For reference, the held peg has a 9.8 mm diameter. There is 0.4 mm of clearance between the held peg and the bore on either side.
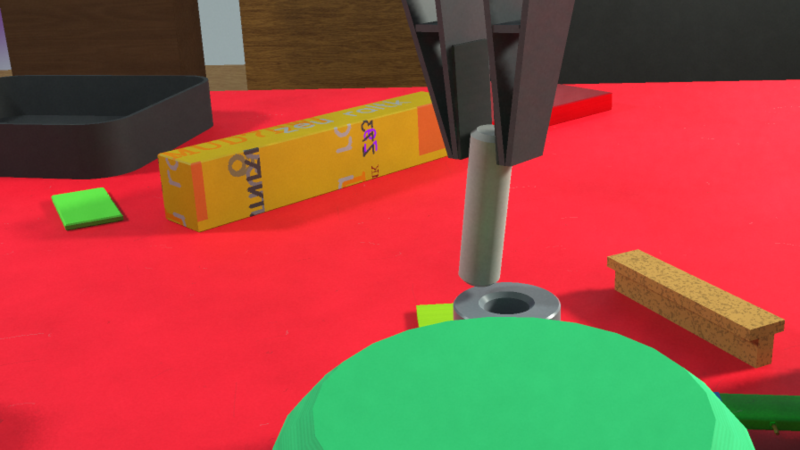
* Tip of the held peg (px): (478, 279)
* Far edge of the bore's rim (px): (506, 293)
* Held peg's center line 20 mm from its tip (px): (486, 202)
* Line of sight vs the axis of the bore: 66 degrees
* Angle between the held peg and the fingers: 11 degrees
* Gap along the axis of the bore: 3.1 mm
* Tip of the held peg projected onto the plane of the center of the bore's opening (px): (478, 291)
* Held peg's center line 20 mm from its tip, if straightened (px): (477, 199)
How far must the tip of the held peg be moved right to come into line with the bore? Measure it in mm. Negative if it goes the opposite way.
+6.4
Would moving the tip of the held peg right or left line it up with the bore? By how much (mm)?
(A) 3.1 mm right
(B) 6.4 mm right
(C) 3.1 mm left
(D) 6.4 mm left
B
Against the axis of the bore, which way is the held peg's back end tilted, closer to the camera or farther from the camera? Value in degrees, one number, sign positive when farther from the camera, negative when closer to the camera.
-5
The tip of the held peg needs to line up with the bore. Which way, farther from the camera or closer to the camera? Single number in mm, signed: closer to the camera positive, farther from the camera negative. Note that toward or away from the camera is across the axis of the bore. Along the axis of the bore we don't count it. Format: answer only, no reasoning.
+6.6
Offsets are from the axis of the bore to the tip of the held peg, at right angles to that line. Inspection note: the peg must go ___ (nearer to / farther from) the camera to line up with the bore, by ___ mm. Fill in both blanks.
Nearer to, 6.6 mm
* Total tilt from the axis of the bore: 8 degrees
